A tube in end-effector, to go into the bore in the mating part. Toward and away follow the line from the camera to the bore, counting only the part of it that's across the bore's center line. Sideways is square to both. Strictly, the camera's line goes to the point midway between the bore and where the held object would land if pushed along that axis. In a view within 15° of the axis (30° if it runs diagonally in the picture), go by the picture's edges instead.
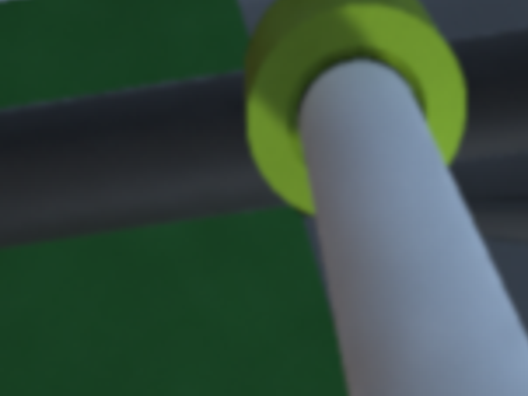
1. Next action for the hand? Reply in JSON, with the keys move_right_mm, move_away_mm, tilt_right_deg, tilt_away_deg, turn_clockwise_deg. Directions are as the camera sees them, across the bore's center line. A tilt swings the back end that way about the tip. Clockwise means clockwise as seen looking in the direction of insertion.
{"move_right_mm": 0.0, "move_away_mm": 0.1, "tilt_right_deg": 0, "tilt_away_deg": 0, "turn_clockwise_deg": 0}
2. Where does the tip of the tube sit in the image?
[357, 121]
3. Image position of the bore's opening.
[356, 118]
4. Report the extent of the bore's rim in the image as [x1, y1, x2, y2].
[297, 58, 415, 174]
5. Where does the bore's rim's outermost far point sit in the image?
[372, 171]
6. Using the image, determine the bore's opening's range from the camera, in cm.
17.6 cm
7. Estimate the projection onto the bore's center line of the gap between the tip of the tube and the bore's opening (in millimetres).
2
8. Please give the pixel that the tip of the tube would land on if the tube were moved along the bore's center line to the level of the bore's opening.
[356, 117]
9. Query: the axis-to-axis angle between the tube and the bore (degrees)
0
